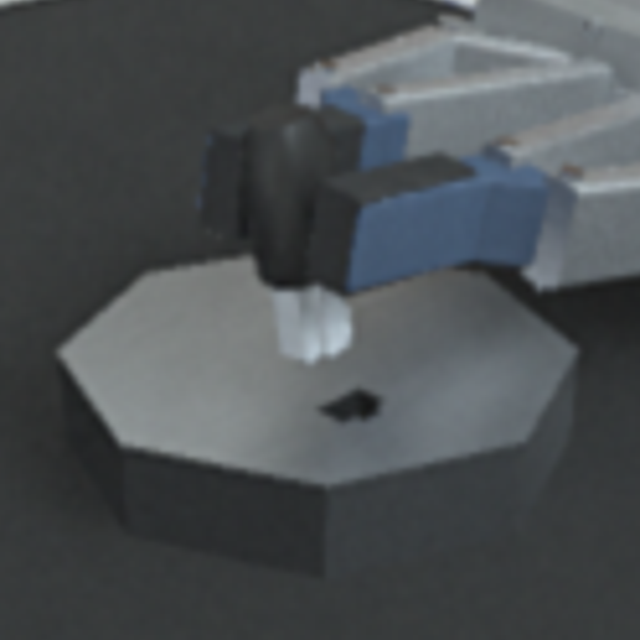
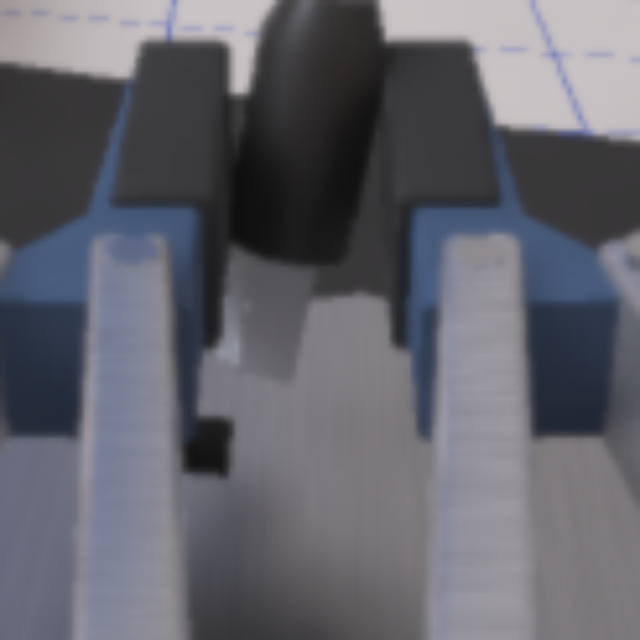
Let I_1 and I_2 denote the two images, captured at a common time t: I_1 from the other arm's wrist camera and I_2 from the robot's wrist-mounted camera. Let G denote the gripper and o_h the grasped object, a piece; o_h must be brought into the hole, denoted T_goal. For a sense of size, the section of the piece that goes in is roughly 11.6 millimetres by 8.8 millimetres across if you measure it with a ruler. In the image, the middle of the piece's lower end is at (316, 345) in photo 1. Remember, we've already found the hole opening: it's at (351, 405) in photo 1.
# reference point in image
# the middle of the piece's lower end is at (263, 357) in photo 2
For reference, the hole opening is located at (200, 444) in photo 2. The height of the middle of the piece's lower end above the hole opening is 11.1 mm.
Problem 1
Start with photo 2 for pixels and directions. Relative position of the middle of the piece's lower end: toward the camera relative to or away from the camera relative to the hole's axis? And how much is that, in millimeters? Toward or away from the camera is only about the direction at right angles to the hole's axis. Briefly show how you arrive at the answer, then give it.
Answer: Photo 2: bottom at (263, 357), hole at (200, 444)
Photo 1: bottom at (316, 345), hole at (351, 405)
Let g be the gap along the axis, d the offset away from photo 2's camera, and s the offset to the right in photo 2
s ≈ 6.3 mm
In photo 2 it looks 10.5 mm out along the axis: 0.82 g + 0.57 d - 0.01 s = 10.5
In photo 1 it looks 10.8 mm out along the axis: 0.88 g - 0.35 d + 0.32 s = 10.8
Solving: g = 11.0 mm, d = 2.7 mm
=> Away, 2.7 mm
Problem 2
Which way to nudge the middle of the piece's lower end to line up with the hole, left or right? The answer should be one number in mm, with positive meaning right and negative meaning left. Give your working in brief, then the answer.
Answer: Bottom at (263, 357), hole at (200, 444)
Gap along the axis ≈ 11.1 mm
Pushed straight in, it lands at (255, 436)
Its miss has a component of 54.9 px right
Scale that way ≈ 8.72 px/mm
Offset = 54.9 / 8.72 = 6.3 mm
=> -6.3
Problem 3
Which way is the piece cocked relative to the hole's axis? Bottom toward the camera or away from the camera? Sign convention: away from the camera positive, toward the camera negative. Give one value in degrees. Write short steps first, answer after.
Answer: If it were straight, the piece would be seen about 58° from end-on
It's seen about 65° from end-on
Its top leans 65 - 58 = 7° away from the camera, so its bottom points toward the camera
=> -7
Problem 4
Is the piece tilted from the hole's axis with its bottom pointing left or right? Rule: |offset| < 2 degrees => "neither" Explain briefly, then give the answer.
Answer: Bottom at (263, 357)
30 mm back along its center line: (311, 110)
If it were straight, that would be at (285, 118)
The difference has a component of 25.1 px right
At about 9.36 px/mm, that's 25.1 / 9.36 = 2.7 mm
Its top leans asin(2.7 / 30) = 5° that way, so its bottom points left
=> Left
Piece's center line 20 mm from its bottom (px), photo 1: (301, 244)
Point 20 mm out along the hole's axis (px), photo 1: (352, 306)
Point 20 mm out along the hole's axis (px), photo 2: (211, 296)
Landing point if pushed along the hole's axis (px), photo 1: (316, 398)
